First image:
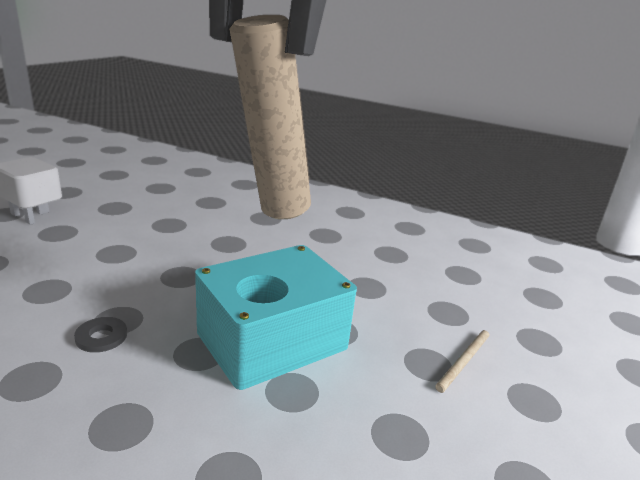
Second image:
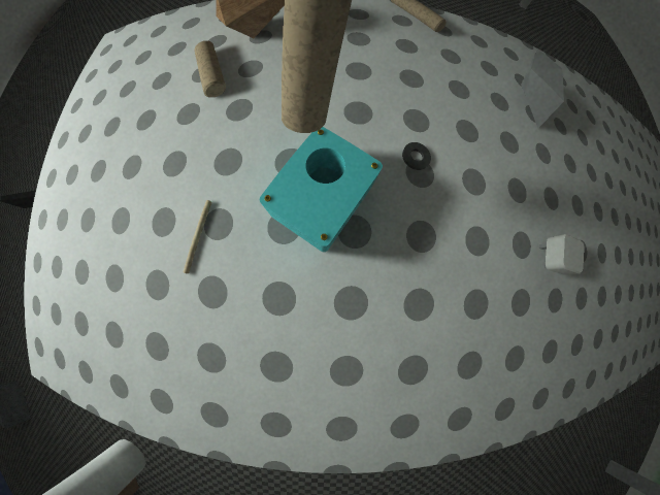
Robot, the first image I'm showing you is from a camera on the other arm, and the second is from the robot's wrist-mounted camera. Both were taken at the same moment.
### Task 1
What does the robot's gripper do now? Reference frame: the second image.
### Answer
Swing the held part's back end 6.8 deg left and 10.8 deg toward the camera, pivoting on its leading end. Shift the held part 12.4 mm right and 4.9 mm toward the camera. Then push it straight in.
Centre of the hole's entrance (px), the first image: (262, 288)
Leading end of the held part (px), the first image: (286, 208)
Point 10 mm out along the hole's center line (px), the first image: (263, 272)
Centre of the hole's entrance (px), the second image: (325, 165)
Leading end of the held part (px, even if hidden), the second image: (303, 119)
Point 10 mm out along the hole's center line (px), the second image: (325, 159)
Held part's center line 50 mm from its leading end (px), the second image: (312, 39)
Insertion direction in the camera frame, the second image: [-0.03, 0.11, 0.99]
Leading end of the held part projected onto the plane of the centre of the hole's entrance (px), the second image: (307, 159)
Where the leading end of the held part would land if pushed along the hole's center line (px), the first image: (280, 298)
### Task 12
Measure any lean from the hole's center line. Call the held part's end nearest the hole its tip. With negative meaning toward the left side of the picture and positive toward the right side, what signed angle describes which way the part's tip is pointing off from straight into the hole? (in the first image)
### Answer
+10.3°
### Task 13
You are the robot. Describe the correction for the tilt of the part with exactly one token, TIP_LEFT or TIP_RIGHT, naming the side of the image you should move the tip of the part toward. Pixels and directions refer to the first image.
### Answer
TIP_LEFT
